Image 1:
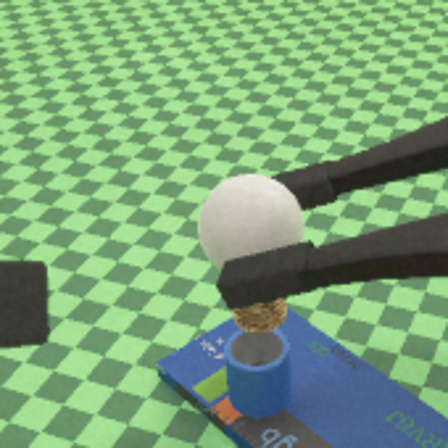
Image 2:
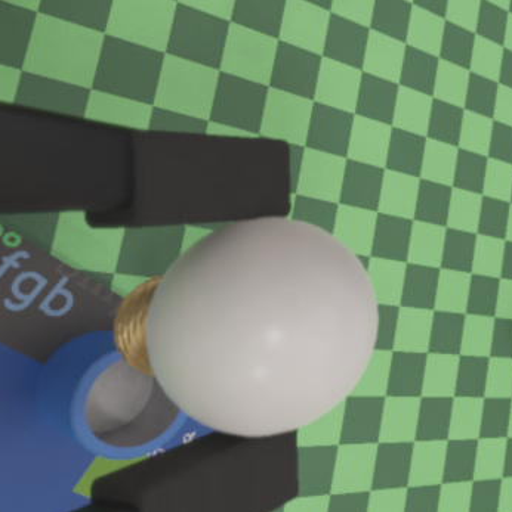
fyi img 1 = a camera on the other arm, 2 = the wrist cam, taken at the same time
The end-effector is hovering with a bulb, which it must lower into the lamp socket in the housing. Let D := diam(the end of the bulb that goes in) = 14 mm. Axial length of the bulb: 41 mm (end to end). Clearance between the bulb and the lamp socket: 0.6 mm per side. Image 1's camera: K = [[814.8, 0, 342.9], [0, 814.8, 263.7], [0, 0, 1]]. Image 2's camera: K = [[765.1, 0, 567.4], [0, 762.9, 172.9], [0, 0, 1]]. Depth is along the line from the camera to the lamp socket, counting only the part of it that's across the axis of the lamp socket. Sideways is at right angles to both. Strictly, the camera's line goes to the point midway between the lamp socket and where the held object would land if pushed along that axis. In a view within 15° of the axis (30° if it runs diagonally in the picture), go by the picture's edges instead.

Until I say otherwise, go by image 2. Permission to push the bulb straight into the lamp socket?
Not yet. Tilt the bulb's tail end 5° toward the bottom of the picture and 3° to the far side, pivoting on its leading end. Move the bulb 11 mm toward the bottom of the picture and 12 mm to the far side. Then guide it straight in.
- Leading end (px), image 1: (260, 314)
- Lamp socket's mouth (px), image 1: (256, 347)
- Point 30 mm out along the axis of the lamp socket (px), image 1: (250, 265)
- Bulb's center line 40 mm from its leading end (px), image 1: (247, 190)
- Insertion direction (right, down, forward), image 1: [-0.01, 0.79, 0.62]
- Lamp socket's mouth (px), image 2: (136, 400)
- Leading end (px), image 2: (166, 325)
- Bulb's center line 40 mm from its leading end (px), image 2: (318, 322)
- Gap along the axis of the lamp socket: 27 mm
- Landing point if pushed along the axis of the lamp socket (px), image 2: (98, 309)
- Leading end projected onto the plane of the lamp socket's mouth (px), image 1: (265, 389)
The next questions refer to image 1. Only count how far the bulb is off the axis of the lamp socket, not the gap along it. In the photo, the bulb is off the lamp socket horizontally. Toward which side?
The right side
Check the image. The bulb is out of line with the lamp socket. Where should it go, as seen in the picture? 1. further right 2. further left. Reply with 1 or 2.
2
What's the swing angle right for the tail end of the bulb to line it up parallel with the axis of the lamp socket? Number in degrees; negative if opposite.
1
